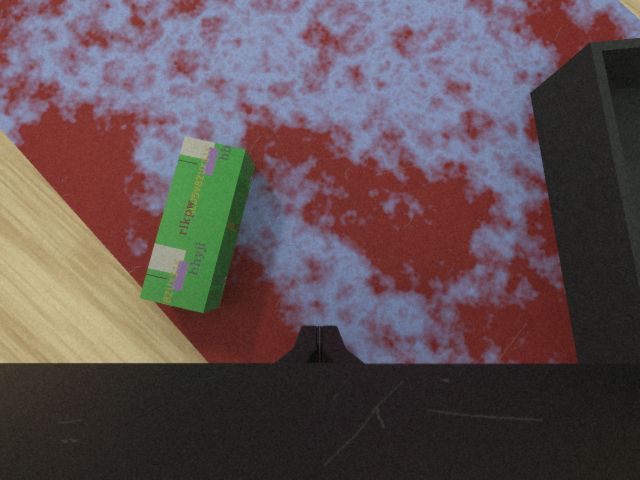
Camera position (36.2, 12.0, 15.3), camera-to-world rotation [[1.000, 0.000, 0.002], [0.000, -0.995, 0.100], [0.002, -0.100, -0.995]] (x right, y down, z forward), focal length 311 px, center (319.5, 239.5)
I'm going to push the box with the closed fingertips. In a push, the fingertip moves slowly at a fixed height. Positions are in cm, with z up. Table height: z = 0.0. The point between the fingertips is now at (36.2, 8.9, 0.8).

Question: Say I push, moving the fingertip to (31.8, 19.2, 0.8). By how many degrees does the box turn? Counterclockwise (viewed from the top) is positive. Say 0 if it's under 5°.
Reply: 21

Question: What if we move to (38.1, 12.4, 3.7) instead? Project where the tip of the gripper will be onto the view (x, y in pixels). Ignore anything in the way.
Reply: (370, 261)
